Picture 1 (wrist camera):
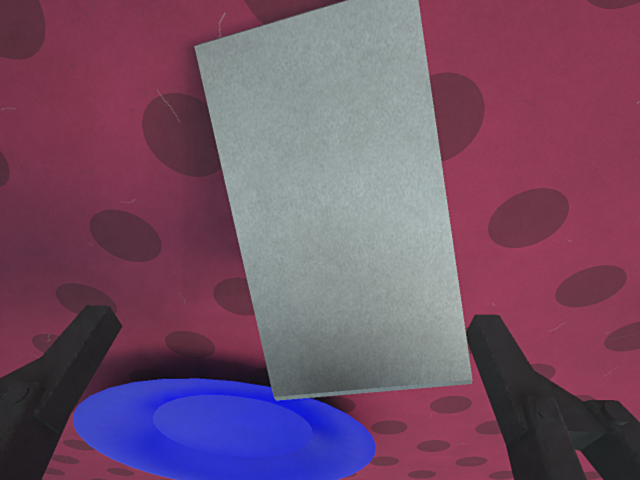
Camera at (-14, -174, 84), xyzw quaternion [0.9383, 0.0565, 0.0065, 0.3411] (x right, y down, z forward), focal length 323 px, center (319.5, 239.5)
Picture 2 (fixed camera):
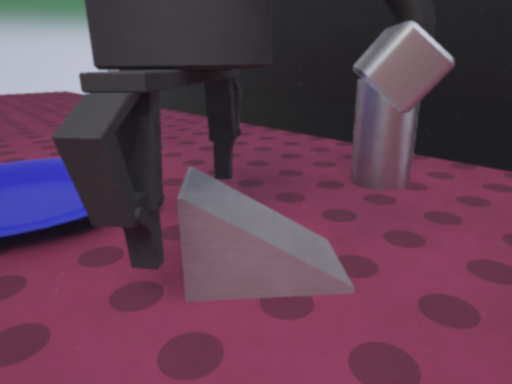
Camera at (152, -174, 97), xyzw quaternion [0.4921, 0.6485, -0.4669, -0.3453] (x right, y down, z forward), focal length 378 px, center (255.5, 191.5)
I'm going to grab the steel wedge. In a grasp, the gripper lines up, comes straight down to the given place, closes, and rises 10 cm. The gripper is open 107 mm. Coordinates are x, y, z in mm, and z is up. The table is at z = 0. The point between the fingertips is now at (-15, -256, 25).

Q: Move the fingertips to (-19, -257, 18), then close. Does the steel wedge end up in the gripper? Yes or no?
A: No

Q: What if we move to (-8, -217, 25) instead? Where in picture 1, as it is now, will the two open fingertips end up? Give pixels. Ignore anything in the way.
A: (99, 215) and (572, 224)
